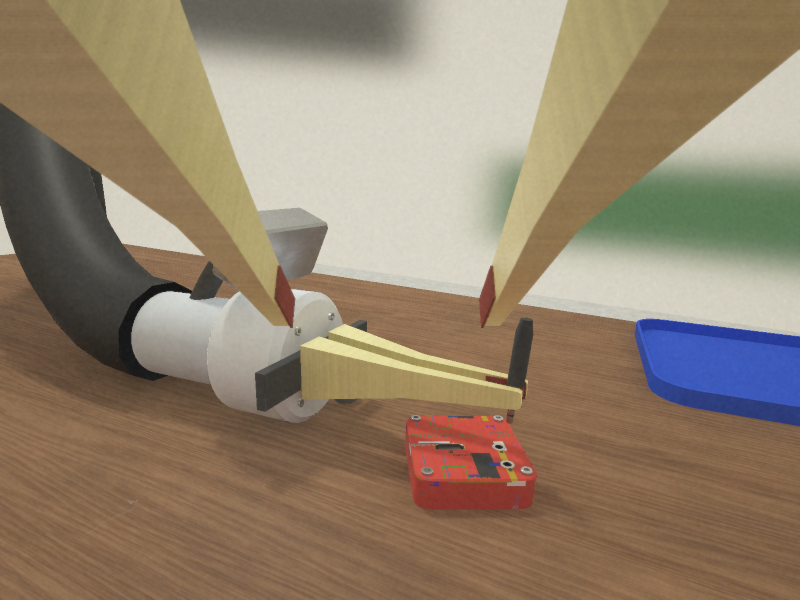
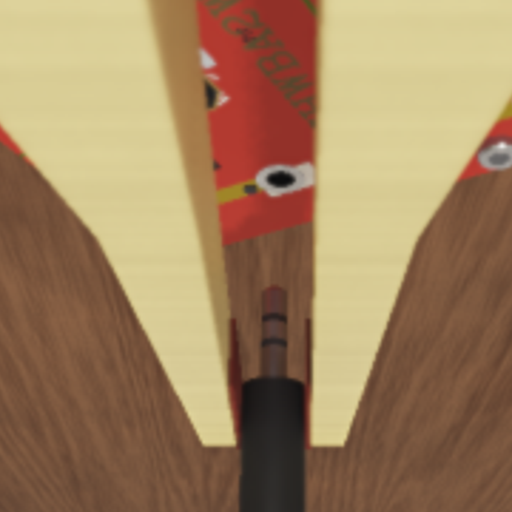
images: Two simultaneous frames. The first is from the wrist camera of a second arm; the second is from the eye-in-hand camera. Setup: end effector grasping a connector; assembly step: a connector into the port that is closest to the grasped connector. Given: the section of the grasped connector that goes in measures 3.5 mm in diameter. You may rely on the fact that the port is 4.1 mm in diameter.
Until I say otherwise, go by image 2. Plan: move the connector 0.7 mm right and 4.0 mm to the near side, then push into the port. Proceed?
Not yet. Swing the connector's back end 3 deg to the near side, pivoting on its tip. Then make that move, and guide it straight in.
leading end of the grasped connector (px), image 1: [509, 422]
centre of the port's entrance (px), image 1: [498, 446]
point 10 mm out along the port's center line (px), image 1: [500, 429]
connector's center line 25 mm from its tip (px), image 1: [516, 376]
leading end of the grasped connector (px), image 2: [274, 289]
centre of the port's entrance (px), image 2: [280, 179]
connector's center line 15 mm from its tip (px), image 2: [273, 394]
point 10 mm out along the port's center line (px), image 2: [280, 242]
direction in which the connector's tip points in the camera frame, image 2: [0.00, -0.95, 0.32]
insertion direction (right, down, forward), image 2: [0.00, -0.93, 0.37]
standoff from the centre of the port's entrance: 15.1 mm
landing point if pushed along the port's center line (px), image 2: [275, 194]
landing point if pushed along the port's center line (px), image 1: [506, 449]
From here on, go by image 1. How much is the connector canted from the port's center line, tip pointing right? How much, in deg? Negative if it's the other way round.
-3
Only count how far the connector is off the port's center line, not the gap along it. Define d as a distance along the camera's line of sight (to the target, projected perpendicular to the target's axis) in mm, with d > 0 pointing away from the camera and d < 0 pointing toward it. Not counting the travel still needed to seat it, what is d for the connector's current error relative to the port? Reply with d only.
-1.5
